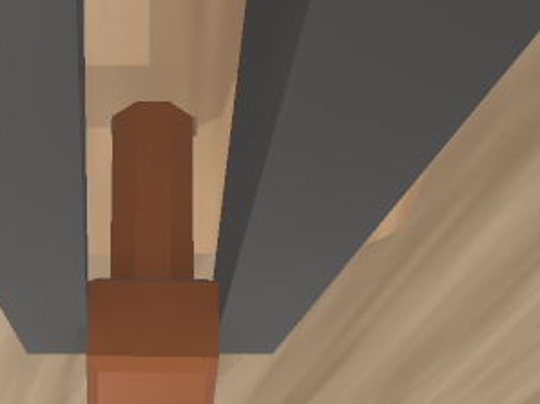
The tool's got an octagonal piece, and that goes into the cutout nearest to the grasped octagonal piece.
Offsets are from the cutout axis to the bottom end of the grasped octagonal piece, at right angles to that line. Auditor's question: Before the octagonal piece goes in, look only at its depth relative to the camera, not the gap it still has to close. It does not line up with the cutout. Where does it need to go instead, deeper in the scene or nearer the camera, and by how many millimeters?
Deeper in the scene, 7 mm
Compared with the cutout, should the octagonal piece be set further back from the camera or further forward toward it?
Further back
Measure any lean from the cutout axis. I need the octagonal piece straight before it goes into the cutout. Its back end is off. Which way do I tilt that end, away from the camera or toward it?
Away from the camera.
